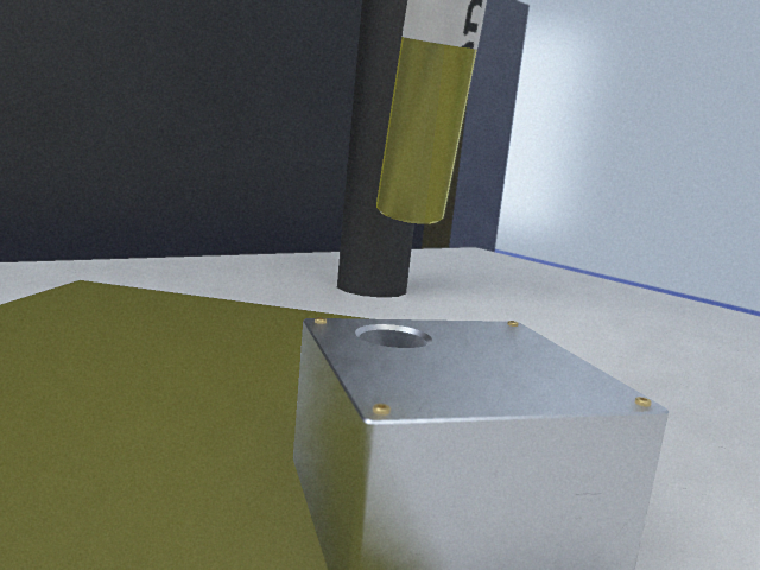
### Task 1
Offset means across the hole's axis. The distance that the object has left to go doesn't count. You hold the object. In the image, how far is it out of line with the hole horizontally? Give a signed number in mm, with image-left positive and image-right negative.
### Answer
-0.8 mm

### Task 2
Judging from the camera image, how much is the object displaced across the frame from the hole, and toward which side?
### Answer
0.8 mm toward the right

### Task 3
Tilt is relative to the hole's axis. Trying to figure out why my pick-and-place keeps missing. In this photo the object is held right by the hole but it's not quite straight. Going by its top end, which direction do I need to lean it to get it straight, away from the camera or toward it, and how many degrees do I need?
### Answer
Away from the camera, 10°

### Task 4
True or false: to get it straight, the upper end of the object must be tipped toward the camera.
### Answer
False

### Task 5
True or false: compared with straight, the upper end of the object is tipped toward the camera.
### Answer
True

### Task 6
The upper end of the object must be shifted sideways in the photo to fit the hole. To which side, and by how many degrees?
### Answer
Left, 4°
